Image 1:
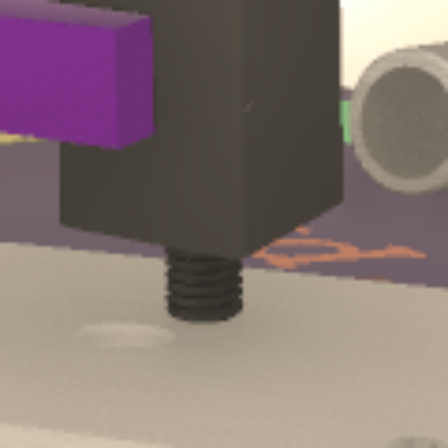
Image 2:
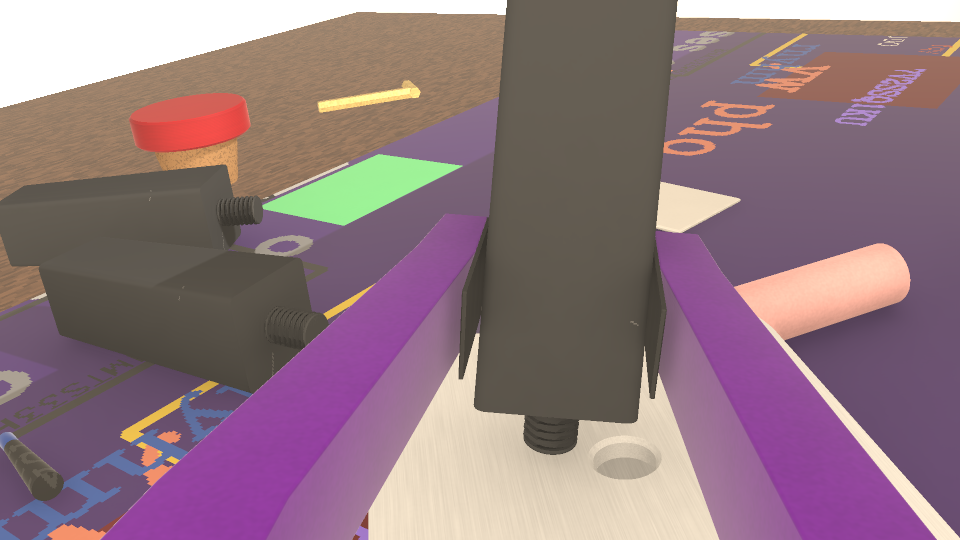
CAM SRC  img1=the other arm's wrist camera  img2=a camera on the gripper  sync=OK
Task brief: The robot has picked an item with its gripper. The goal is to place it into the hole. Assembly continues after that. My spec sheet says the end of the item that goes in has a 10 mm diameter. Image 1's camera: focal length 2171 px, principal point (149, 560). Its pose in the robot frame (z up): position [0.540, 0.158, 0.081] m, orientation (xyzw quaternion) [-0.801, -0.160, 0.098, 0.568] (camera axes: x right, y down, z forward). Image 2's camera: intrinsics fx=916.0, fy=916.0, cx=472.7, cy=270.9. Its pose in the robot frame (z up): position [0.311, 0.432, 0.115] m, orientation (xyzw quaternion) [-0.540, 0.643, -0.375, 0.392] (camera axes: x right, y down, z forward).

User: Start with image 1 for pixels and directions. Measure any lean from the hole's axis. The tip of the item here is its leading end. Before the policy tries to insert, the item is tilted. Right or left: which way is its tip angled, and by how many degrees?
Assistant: Right, 2 degrees

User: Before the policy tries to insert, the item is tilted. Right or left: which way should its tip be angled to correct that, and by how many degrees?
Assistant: Left, 2 degrees

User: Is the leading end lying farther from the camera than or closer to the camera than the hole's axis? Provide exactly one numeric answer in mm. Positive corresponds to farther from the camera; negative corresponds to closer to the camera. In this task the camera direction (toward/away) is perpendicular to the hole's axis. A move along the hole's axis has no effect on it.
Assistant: +9

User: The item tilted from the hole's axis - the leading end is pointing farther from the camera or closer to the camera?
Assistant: Farther

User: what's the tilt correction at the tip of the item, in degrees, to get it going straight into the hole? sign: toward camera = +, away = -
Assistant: +8°

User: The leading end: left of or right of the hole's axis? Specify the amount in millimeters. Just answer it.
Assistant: 10 mm right

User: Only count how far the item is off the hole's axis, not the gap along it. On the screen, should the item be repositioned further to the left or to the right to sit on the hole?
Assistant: It should be repositioned further to the left.
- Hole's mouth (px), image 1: (123, 335)
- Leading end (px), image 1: (204, 310)
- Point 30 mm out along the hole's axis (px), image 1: (128, 88)
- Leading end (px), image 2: (549, 440)
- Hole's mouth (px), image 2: (624, 456)
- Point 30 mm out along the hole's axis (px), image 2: (618, 304)
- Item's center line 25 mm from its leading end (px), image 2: (561, 315)
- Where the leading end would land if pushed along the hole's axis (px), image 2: (550, 446)
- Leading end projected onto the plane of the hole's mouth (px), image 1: (204, 320)
